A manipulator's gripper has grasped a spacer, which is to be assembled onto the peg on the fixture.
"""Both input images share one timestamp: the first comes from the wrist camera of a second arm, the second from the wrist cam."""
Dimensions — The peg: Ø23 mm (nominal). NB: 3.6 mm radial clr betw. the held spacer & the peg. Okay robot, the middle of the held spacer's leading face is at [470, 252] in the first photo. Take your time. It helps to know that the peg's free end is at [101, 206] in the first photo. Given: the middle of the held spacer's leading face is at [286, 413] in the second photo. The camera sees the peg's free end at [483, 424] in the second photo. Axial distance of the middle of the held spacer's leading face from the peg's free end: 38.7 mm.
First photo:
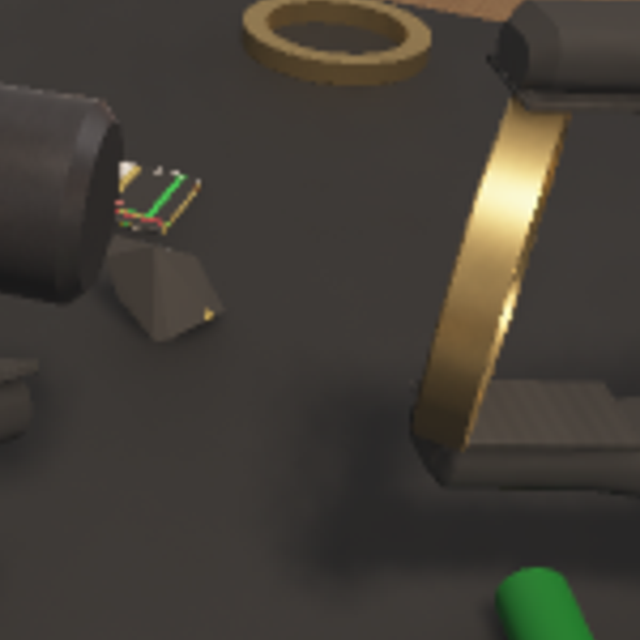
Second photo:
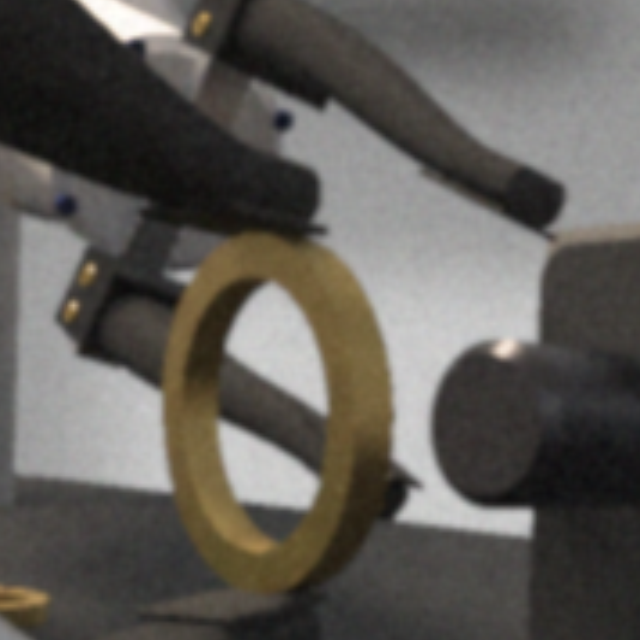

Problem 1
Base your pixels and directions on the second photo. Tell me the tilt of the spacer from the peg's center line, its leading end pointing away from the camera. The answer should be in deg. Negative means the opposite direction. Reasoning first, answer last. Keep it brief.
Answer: If it were straight, the spacer would be seen about 48° from end-on
It's seen about 56° from end-on
Its back end leans 56 - 48 = 8° away from the camera, so its leading end points towards the camera
Answer: -8

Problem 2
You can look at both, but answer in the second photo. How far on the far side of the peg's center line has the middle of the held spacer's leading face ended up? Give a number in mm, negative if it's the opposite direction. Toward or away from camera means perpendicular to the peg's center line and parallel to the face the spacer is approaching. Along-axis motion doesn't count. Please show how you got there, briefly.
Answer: The second photo: leading end at [286, 413], peg at [483, 424]
The first photo: leading end at [470, 252], peg at [101, 206]
Let g be the gap along the axis, d the offset away from the second photo's camera, and s the offset downward in the second photo
s ≈ -0.3 mm
In the second photo it looks 22.0 mm out along the axis: 0.64 g + 0.77 d = 22.0
In the first photo it looks 38.5 mm out along the axis: 0.98 g - 0.16 d + 0.09 s = 38.5
Solving: g = 38.7 mm, d = -3.6 mm
Answer: -3.6

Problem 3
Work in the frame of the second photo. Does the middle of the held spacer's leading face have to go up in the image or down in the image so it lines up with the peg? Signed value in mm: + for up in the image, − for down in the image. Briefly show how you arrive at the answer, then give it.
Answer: Leading end at [286, 413], peg at [483, 424]
Gap along the axis ≈ 38.7 mm
Pushed straight on, it lands at [503, 422]
Its miss has a component of 2.4 px up in the image
Scale that way ≈ 7.57 px/mm
Offset = 2.4 / 7.57 = 0.3 mm
Answer: -0.3
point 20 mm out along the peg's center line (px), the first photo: [285, 238]
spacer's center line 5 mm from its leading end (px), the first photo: [519, 267]
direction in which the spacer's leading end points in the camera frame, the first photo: [-0.89, -0.28, 0.37]
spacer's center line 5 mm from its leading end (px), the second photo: [249, 414]
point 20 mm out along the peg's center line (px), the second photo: [379, 419]
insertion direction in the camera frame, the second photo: [0.76, 0.03, 0.66]
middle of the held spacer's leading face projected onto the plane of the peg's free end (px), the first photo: [109, 189]
